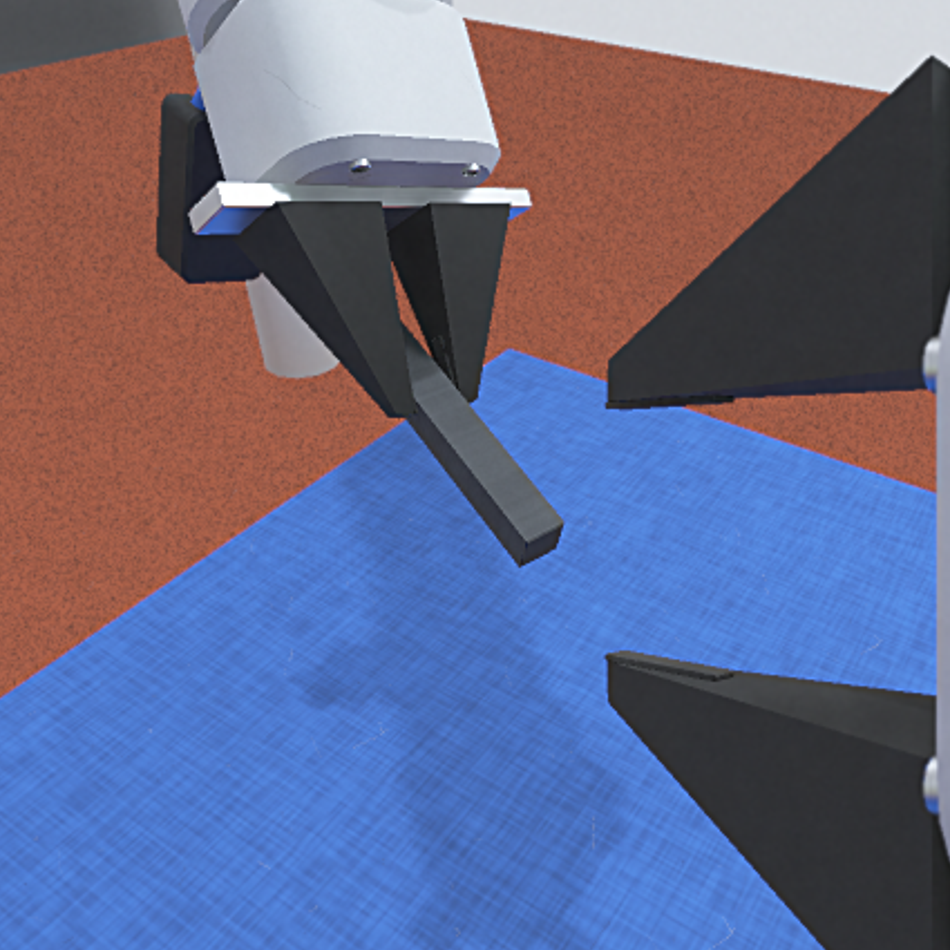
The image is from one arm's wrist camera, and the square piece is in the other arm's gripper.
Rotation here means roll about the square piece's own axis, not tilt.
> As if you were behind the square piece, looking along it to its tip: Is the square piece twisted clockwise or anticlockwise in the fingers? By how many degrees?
15° clockwise
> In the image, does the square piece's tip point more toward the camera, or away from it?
toward
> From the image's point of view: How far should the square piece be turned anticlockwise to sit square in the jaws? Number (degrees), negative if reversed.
-15
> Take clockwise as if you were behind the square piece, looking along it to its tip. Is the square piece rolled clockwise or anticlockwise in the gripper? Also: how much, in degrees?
15° clockwise
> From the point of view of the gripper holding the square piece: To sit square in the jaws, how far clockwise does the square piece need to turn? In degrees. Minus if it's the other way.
-15
